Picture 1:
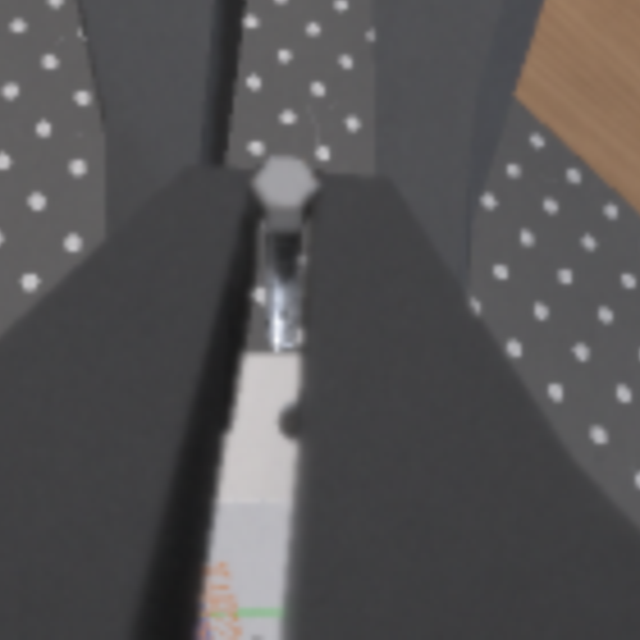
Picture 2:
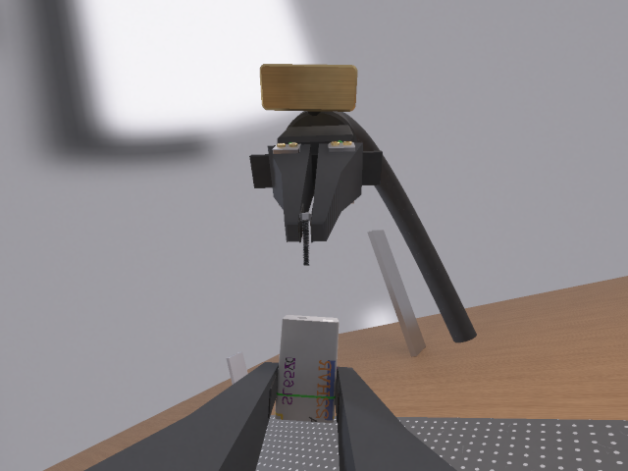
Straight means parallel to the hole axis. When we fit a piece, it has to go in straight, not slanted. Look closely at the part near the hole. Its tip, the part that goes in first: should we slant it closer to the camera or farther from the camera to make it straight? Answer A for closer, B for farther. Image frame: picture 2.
A
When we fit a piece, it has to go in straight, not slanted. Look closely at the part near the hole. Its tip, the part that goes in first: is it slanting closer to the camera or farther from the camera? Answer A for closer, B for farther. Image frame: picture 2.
B
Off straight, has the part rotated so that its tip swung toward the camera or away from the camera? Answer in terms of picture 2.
Away from the camera
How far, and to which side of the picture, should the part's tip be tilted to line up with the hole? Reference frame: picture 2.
5° to the left
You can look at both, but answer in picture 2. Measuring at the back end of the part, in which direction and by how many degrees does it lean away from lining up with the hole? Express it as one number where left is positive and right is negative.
+5°
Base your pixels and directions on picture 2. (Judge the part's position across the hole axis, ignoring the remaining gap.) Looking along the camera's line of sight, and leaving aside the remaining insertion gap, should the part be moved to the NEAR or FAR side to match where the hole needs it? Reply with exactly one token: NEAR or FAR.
NEAR
